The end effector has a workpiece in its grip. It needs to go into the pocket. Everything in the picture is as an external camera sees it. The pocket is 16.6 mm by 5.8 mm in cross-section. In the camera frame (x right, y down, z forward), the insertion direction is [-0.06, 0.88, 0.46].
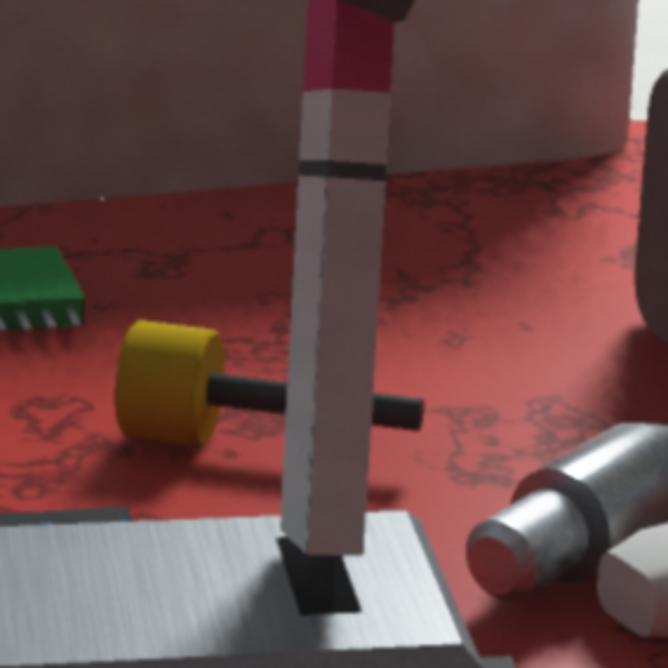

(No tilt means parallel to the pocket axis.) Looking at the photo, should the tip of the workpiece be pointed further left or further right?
It should be pointed further right.
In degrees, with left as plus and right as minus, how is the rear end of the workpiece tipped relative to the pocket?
-1.6°
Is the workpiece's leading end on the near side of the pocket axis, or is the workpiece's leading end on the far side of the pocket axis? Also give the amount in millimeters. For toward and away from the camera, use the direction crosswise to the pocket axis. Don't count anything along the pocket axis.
1.6 mm to the near side
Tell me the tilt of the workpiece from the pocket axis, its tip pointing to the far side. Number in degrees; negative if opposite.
-18.4
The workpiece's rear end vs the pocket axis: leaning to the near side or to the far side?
Far side
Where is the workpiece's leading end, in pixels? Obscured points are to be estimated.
(320, 543)
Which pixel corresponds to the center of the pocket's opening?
(318, 574)
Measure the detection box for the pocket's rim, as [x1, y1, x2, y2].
[274, 534, 363, 616]
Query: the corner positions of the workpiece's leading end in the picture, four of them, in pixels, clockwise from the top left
(279, 531), (333, 533), (363, 556), (306, 554)
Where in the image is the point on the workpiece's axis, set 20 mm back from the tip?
(332, 326)
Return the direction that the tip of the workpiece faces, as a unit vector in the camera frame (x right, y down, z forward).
[-0.07, 0.99, 0.16]
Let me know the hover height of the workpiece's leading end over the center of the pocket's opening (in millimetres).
4.0
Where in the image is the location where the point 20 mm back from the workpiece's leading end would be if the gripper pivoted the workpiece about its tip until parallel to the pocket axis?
(326, 340)
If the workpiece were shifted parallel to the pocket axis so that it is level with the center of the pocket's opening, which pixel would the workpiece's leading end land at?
(319, 581)
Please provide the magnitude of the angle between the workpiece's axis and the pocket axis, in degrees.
18.5
